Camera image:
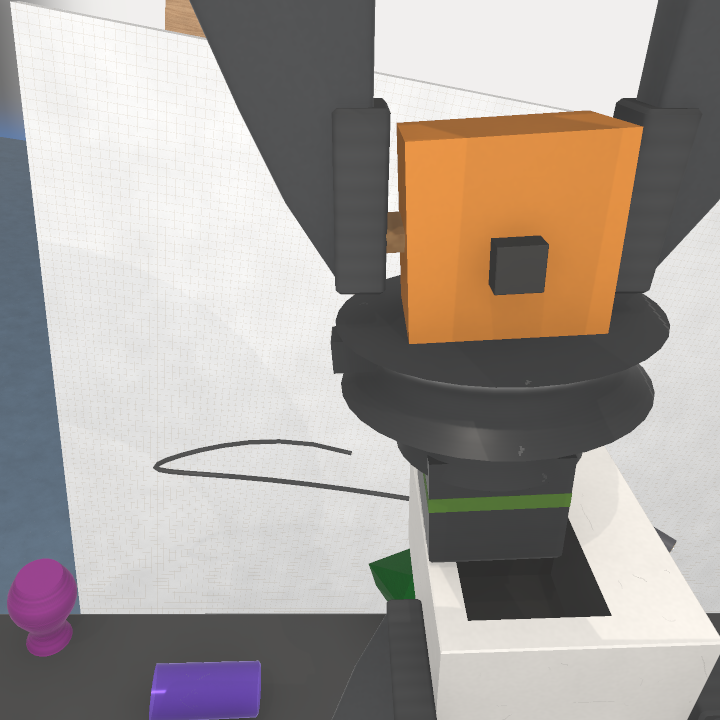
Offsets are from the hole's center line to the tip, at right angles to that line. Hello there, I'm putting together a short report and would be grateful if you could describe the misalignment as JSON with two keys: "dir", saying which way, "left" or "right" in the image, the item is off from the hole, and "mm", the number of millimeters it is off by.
{"dir": "left", "mm": 7.1}
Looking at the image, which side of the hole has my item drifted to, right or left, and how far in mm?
Left, 7.1 mm
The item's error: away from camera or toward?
Away from the camera.
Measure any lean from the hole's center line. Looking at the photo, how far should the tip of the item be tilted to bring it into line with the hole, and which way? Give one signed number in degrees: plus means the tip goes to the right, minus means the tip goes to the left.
-2°
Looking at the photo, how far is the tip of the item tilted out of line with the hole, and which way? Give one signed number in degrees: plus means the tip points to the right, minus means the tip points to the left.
2°
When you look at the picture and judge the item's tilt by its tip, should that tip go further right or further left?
The tip should go further left.
